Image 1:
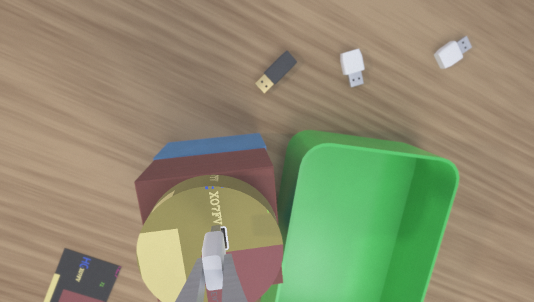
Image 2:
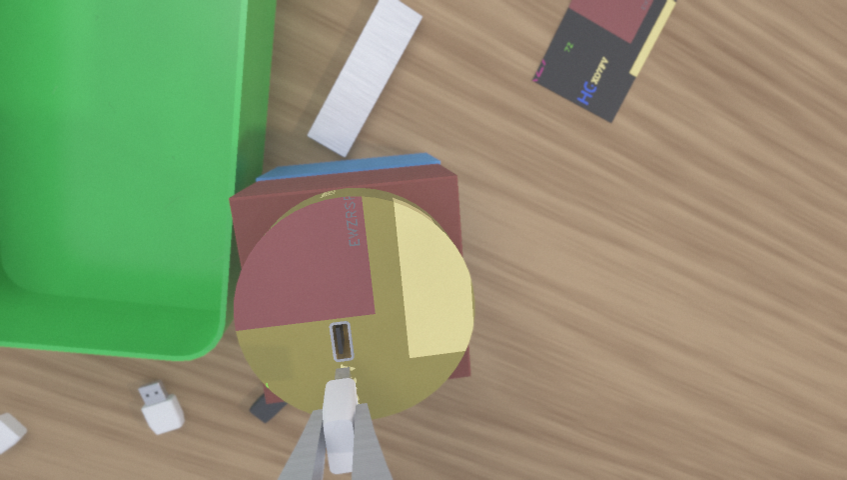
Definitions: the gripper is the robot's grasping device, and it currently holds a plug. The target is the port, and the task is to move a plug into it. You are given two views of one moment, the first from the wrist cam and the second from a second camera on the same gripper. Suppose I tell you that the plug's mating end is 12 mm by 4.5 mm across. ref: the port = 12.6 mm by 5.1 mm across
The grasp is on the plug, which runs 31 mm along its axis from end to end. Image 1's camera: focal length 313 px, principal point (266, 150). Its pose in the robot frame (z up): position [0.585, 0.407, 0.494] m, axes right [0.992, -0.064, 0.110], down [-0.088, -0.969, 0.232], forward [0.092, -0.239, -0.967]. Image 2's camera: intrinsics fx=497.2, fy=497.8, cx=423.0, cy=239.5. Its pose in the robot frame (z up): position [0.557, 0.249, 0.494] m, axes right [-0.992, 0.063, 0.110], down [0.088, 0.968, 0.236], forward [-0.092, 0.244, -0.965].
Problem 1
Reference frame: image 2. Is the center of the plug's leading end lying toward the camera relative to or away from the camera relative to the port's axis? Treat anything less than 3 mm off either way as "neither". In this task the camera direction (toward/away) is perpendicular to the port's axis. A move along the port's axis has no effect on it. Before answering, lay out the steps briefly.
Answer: Image 2: tip at (345, 384), port at (341, 341)
Image 1: tip at (217, 236), port at (221, 238)
Let g be the gap along the axis, d the offset away from image 2's camera, and s the offset to the right in image 2
s ≈ 2.3 mm
In image 2 it looks 13.1 mm out along the axis: 0.43 g + 0.9 d - 0.01 s = 13.1
In image 1 it looks -1.2 mm out along the axis: 0.48 g - 0.87 d - 0.03 s = -1.2
Solving: g = 12.9 mm, d = 8.4 mm
Answer: away
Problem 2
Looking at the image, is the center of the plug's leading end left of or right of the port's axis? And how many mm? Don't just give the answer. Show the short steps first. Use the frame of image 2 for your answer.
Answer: Tip at (345, 384), port at (341, 341)
Gap along the axis ≈ 12.9 mm
Pushed straight in, it lands at (346, 364)
Its miss has a component of 7.0 px right
Scale that way ≈ 2.98 px/mm
Offset = 7.0 / 2.98 = 2.3 mm
Answer: right, 2.3 mm
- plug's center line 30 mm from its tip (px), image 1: (213, 272)
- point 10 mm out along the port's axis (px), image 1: (220, 248)
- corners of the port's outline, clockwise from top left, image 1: (215, 228), (224, 227), (227, 248), (218, 249)
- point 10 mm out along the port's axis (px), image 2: (340, 355)
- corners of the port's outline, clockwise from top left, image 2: (331, 325), (347, 323), (351, 357), (336, 359)
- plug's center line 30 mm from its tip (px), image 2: (341, 445)
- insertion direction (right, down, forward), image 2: [-0.11, -0.24, 0.97]
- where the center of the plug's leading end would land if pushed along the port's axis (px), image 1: (218, 224)
